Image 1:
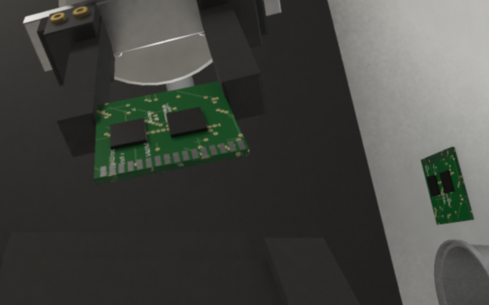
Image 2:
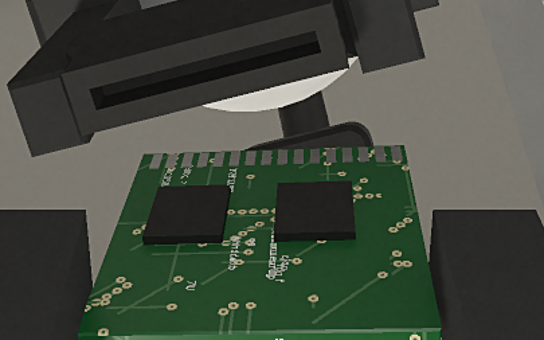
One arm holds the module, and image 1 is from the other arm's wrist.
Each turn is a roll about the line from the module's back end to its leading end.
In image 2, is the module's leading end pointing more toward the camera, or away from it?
Away
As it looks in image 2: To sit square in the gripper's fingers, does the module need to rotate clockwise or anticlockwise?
Clockwise
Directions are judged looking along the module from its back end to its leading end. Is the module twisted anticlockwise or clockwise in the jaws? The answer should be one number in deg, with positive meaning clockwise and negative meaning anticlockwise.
-4
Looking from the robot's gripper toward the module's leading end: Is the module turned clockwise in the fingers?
No
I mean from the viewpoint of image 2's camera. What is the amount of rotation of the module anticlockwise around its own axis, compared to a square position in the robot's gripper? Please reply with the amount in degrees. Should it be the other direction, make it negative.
4
